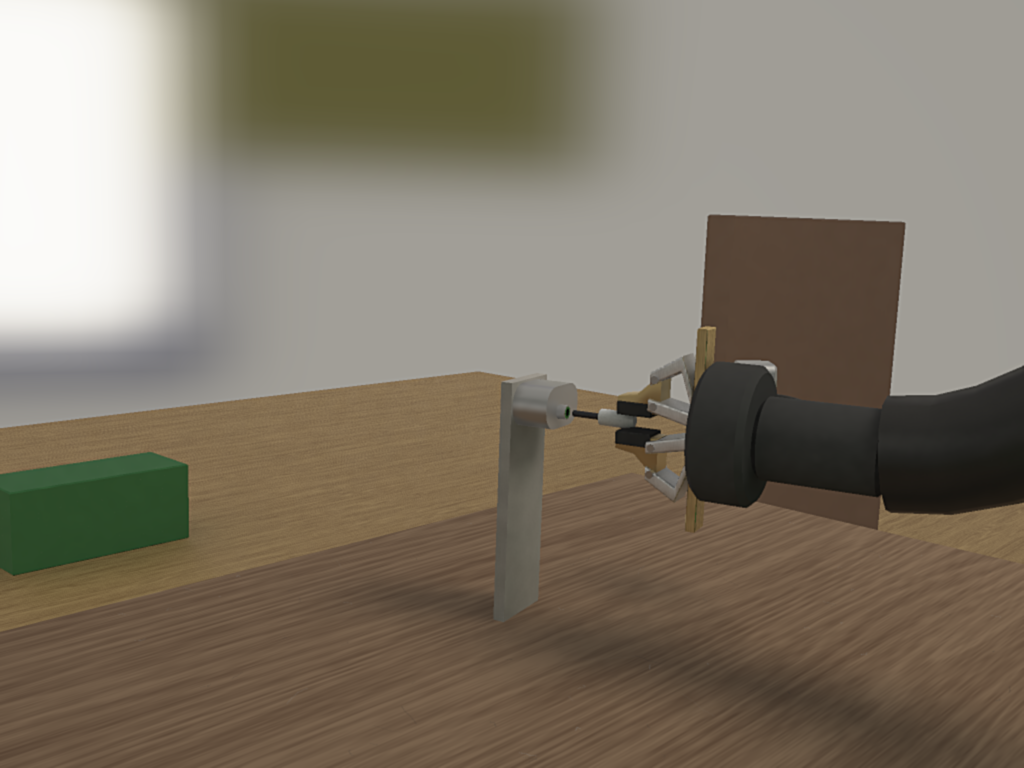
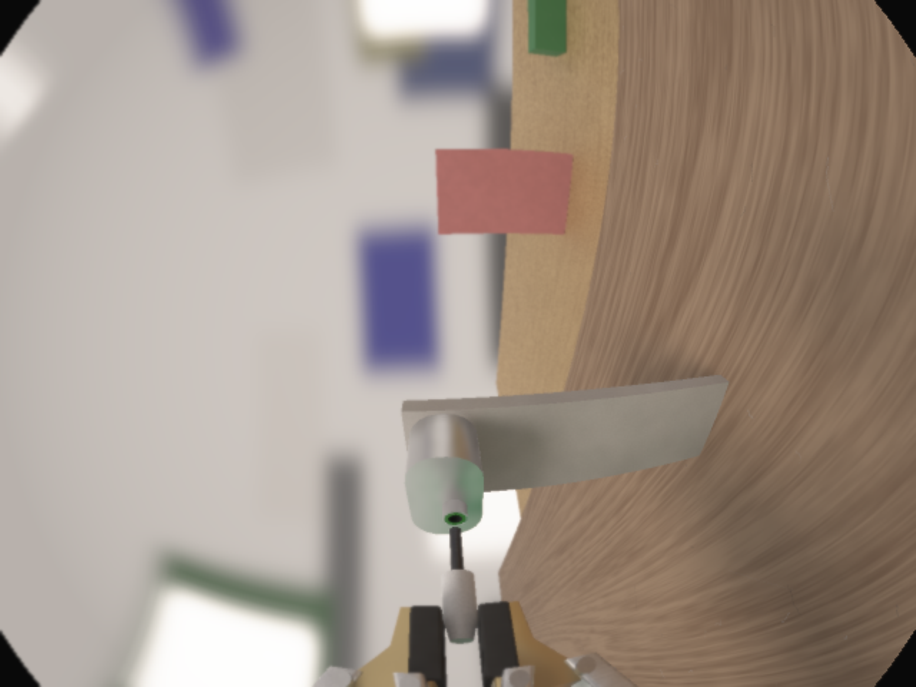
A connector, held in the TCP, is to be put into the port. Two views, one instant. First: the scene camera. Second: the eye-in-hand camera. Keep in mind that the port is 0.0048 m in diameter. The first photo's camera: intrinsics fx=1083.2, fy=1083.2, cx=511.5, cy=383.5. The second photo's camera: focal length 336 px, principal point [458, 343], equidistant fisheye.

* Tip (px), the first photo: [572, 413]
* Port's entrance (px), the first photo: [567, 412]
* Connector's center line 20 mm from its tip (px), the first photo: [604, 417]
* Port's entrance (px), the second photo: [455, 518]
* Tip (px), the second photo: [455, 528]
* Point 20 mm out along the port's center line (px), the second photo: [458, 570]
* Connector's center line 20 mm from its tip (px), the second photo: [458, 582]
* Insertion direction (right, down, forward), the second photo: [-0.05, -0.40, 0.91]
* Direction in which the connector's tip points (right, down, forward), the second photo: [-0.05, -0.40, 0.91]
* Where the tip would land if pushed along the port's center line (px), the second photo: [454, 519]
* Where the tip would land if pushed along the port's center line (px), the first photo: [567, 412]

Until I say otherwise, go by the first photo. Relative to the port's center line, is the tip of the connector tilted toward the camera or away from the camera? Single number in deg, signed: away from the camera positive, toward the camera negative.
0.0

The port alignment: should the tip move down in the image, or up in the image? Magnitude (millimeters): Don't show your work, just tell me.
Down, 0.1 mm

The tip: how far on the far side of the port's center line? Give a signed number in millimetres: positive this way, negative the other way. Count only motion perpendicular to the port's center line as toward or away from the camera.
-0.5
